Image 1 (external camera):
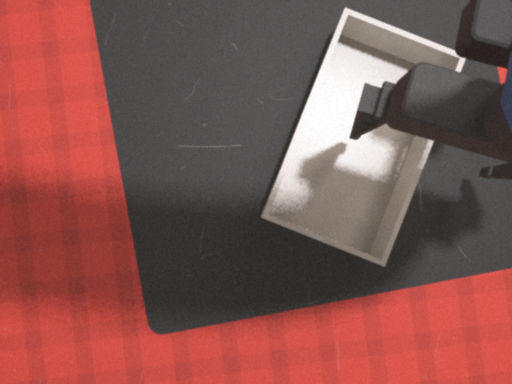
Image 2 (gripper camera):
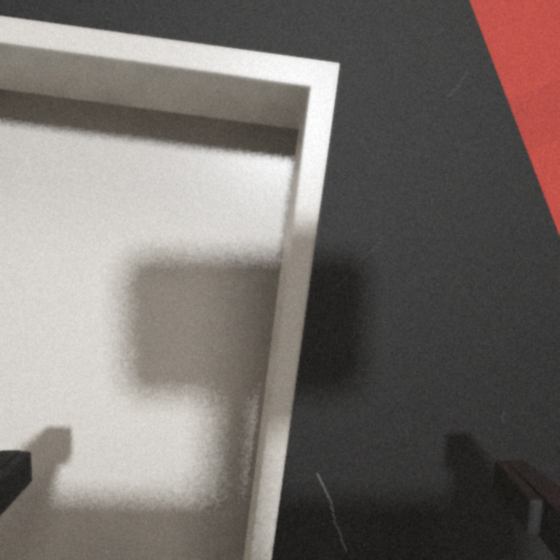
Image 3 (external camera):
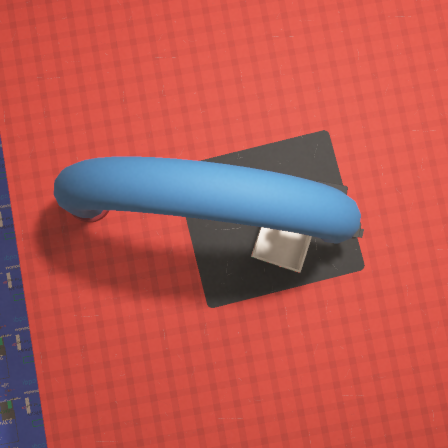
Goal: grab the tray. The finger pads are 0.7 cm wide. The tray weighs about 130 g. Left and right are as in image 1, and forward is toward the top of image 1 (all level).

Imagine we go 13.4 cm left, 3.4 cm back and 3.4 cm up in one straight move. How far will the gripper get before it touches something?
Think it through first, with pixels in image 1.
Path of the gripper's tip: (418, 154) to (253, 195)
Height above the table: 2.8 cm to 6.1 cm
After 4.8 cm, a finger hits the tray at (297, 141).
Answer: About 4.8 cm
